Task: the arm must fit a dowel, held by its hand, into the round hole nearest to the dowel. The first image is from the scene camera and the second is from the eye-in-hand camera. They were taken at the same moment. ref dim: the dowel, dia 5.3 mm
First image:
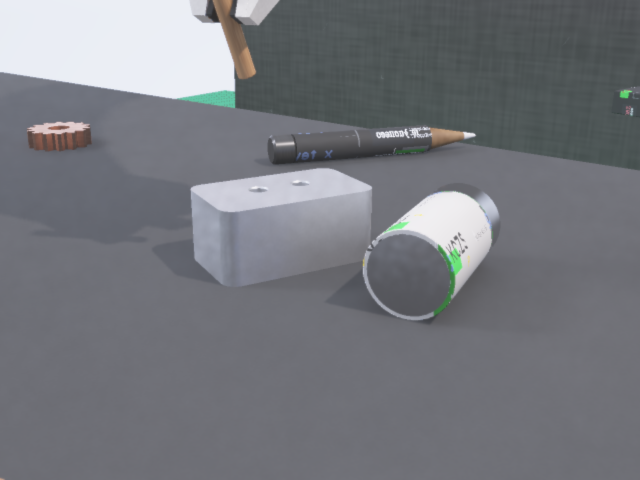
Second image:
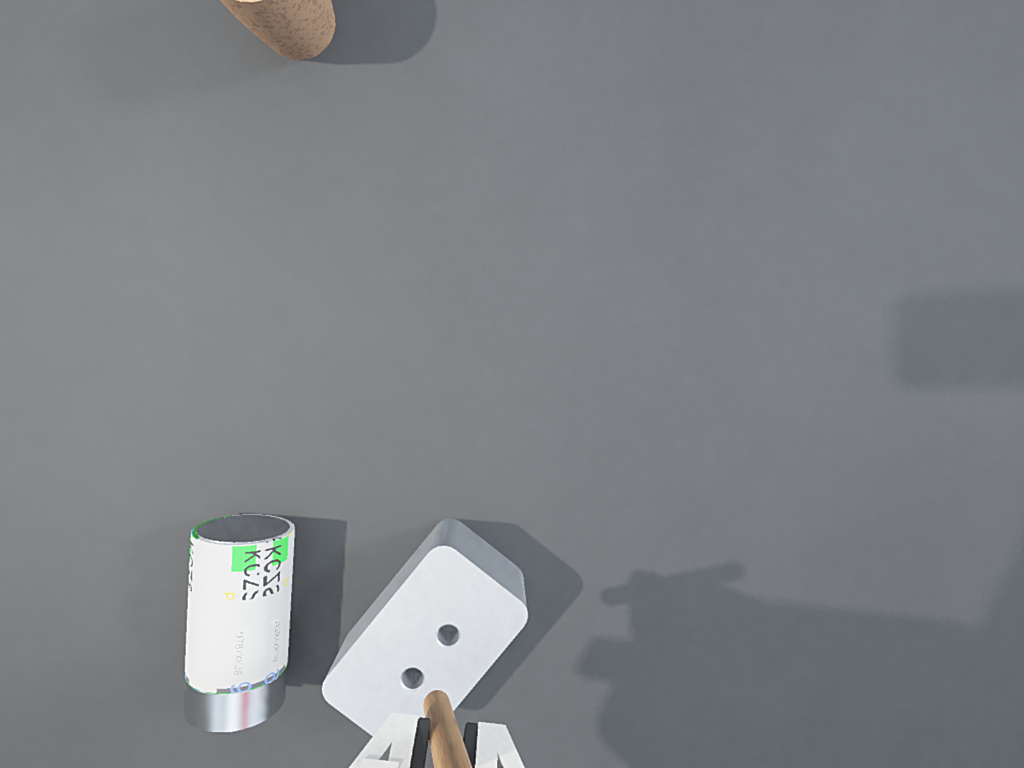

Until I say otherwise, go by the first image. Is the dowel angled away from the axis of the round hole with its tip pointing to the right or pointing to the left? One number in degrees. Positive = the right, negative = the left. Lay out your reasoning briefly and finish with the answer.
Tip at (247, 76)
20 mm back along its center line: (225, 9)
If it were straight, that would be at (245, 5)
The difference has a component of 19.6 px to the left
At about 3.54 px/mm, that's 19.6 / 3.54 = 5.5 mm
Its rear end leans asin(5.5 / 20) = 16° that way, so its tip points to the right
Answer: 16
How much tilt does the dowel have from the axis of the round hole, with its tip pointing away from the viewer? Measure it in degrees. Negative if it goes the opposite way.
10
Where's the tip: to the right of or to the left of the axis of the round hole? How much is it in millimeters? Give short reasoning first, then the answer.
Tip at (247, 76), round hole at (258, 189)
Gap along the axis ≈ 36.0 mm
Pushed straight in, it lands at (250, 193)
Its miss has a component of 7.7 px to the left
Scale that way ≈ 3.19 px/mm
Offset = 7.7 / 3.19 = 2.4 mm
Answer: left, 2.4 mm
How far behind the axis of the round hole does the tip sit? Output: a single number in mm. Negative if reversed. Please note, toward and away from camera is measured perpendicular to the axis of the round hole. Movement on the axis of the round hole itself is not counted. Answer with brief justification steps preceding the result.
The first image: tip at (247, 76), round hole at (258, 189)
The second image: tip at (436, 703), round hole at (448, 636)
Let g be the gap along the axis, d the offset away from the first image's camera, and s the offset to the right in the first image
s ≈ -2.4 mm
In the first image it looks 33.5 mm out along the axis: 0.96 g + 0.28 d = 33.5
In the second image it looks 12.6 mm out along the axis: 0.46 g + 0.72 d + 0.52 s = 12.6
Solving: g = 36.0 mm, d = -3.8 mm
Answer: -3.8
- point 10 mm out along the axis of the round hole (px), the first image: (257, 158)
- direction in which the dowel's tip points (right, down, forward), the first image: [0.26, 0.83, 0.50]
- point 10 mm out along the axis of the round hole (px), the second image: (445, 656)
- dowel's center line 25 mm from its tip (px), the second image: (449, 753)
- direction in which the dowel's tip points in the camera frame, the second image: [-0.19, 0.20, 0.96]
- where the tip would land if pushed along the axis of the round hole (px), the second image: (449, 619)
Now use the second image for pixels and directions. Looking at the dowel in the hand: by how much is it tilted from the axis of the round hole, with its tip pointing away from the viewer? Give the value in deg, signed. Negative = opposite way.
17
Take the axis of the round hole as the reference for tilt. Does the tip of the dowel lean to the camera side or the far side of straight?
It leans to the far side, by 17°.
